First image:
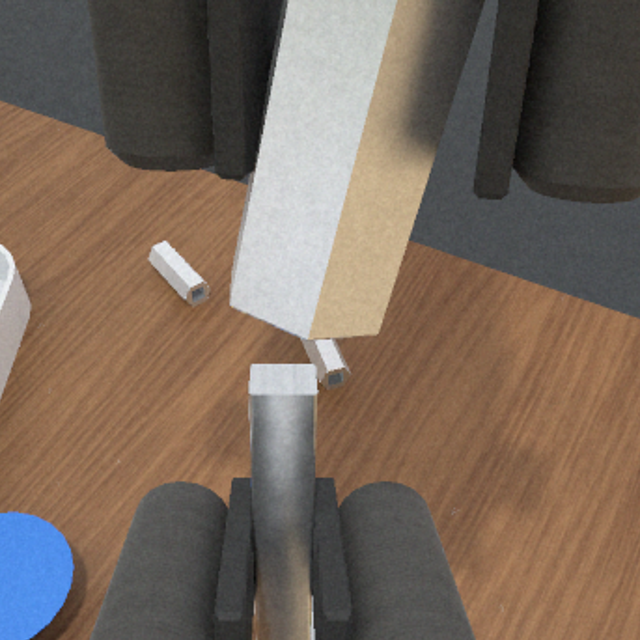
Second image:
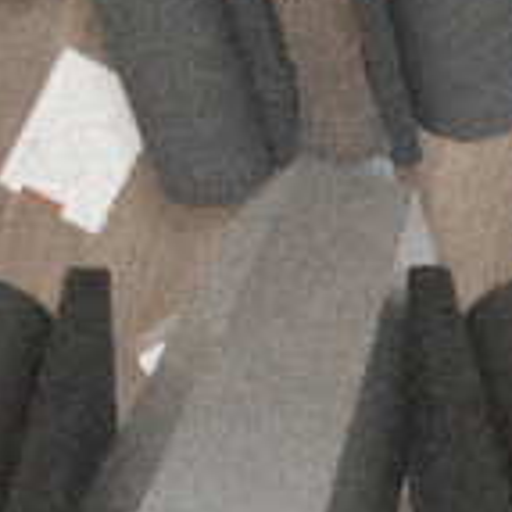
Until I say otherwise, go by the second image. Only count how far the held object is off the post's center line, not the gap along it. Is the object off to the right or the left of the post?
It's off to the left.

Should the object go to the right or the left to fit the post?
It should go to the right.

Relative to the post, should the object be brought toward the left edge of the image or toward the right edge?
It should be brought toward the right edge.

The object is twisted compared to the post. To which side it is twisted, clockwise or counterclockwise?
Counterclockwise

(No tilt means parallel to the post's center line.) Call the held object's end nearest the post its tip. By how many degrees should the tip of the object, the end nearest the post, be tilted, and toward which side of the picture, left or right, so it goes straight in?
13° to the left
